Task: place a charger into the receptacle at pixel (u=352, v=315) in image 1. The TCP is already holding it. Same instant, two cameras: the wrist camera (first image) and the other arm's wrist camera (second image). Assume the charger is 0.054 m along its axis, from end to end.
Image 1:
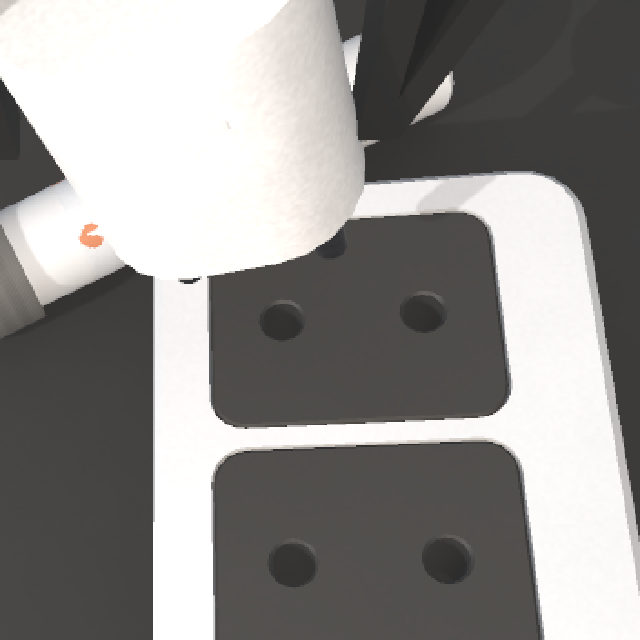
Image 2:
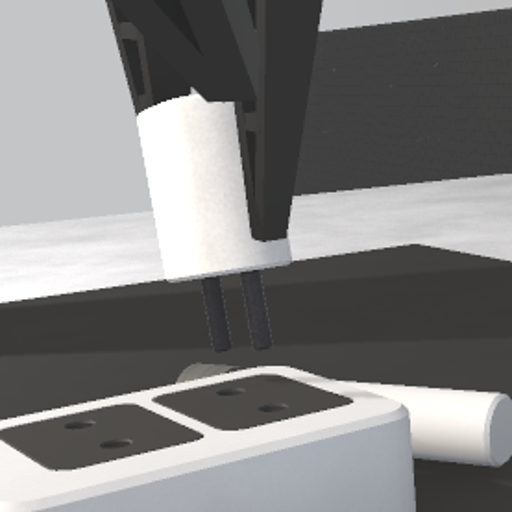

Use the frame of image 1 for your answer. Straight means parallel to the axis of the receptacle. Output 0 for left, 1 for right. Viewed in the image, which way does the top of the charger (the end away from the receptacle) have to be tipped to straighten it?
1
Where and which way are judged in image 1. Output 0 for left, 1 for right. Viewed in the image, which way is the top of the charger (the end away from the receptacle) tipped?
0
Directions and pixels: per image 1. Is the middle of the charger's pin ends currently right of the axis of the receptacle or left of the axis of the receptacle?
left
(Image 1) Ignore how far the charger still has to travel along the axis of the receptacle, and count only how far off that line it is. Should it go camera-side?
Yes.
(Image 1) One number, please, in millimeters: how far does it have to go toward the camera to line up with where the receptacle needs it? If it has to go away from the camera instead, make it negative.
+4.6 mm
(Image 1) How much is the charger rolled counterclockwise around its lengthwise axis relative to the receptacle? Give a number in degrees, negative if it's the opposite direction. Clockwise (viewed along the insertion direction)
1
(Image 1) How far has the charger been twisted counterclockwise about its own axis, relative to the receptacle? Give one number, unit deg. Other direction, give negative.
1
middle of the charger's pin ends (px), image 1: [260, 259]
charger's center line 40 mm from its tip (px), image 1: [176, 61]
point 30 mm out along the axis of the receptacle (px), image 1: [362, 191]
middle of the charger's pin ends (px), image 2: [242, 350]
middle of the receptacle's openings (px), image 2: [251, 399]
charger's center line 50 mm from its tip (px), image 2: [202, 120]
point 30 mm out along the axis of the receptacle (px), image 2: [236, 259]
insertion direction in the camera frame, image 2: [0.06, 0.96, 0.28]
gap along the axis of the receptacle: 8.0 mm
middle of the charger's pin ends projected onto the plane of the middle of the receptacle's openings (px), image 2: [246, 385]
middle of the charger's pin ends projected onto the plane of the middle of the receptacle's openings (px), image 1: [262, 288]
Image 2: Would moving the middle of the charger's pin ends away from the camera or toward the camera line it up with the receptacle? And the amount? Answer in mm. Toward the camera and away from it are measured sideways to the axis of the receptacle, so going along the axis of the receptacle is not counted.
toward, 13.1 mm
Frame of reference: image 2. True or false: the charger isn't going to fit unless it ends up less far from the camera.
True
